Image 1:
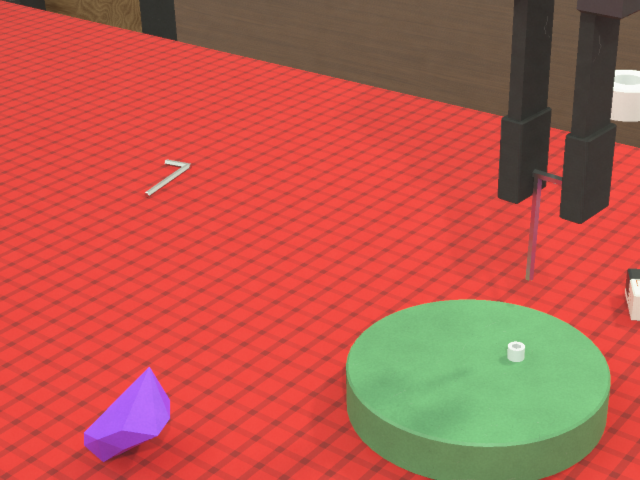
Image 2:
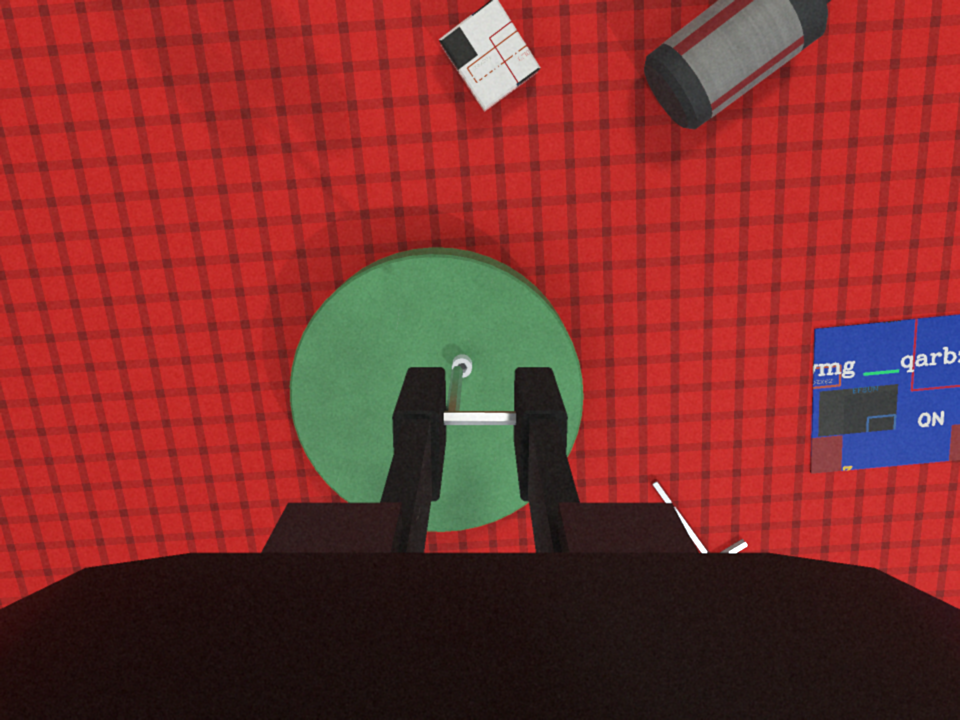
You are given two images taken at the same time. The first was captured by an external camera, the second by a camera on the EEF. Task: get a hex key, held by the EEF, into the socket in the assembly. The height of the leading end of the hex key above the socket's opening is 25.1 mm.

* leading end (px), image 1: x=529, y=278
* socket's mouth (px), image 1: x=516, y=346
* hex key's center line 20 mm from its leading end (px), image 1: x=533, y=228
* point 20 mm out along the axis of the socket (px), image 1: x=519, y=299
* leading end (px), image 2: x=457, y=370
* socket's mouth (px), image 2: x=461, y=368
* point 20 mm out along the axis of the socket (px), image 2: x=460, y=388
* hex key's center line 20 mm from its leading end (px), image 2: x=454, y=391
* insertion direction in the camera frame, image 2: [0.00, -0.28, 0.96]
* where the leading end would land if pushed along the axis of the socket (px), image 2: x=459, y=347
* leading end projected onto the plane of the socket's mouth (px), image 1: x=525, y=338
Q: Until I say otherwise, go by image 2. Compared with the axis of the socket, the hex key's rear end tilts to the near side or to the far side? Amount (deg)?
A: 2.0° to the near side
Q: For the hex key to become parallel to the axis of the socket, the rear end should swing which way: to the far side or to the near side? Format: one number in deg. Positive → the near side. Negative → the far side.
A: -2.0
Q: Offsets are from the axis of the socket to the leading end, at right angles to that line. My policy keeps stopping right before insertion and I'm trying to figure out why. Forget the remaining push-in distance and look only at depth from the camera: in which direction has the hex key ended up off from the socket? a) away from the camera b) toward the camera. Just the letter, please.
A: b
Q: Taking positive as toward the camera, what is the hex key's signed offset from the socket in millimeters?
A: +6.7 mm
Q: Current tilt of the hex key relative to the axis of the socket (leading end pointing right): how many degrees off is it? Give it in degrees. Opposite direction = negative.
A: 0.2
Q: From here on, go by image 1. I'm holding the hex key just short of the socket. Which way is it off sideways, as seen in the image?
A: Right.
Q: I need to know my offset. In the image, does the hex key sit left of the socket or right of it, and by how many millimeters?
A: Right of it, 3.0 mm
